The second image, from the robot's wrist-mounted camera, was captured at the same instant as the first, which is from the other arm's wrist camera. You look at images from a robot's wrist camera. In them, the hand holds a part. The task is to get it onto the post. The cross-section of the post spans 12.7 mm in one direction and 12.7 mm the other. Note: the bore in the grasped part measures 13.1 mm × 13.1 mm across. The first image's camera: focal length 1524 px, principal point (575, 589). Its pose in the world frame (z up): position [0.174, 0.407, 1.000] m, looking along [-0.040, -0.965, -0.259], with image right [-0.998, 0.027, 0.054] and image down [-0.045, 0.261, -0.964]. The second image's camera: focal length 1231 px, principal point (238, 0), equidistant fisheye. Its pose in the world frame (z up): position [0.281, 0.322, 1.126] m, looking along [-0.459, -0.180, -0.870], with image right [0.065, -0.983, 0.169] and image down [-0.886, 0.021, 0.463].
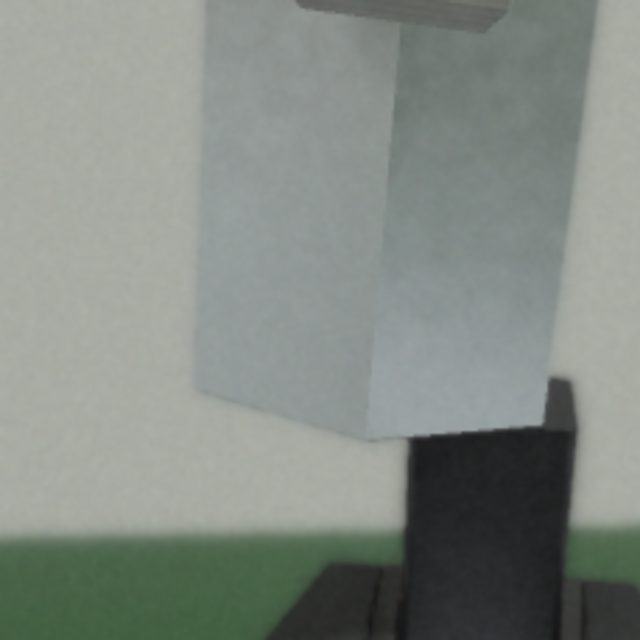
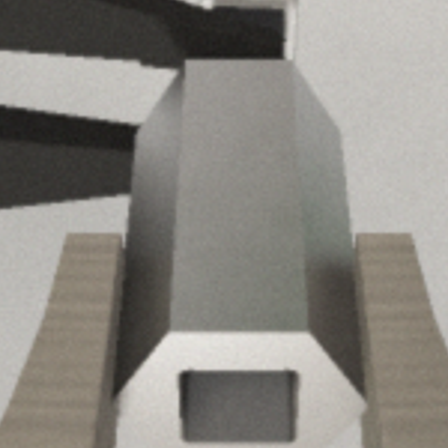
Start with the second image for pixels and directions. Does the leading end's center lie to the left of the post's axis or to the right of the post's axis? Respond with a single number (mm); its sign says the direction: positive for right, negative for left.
-0.7

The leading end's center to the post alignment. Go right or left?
Right

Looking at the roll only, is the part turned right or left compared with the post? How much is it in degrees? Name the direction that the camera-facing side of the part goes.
2° left

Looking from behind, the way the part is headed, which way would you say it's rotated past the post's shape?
Counterclockwise.

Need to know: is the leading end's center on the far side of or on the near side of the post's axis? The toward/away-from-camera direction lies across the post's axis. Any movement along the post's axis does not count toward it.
Near side

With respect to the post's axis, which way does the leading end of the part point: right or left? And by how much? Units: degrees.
1° left
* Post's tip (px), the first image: (494, 397)
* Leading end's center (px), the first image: (373, 381)
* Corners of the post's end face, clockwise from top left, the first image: (415, 366), (572, 377), (580, 431), (406, 420)
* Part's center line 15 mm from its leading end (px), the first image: (390, 181)
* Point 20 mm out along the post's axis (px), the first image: (511, 131)
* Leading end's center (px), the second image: (238, 131)
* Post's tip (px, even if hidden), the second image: (242, 179)
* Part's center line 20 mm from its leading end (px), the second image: (238, 226)
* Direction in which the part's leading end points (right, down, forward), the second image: [0.00, -0.53, 0.85]
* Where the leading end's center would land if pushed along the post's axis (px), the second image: (239, 127)
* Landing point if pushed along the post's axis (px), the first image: (372, 392)
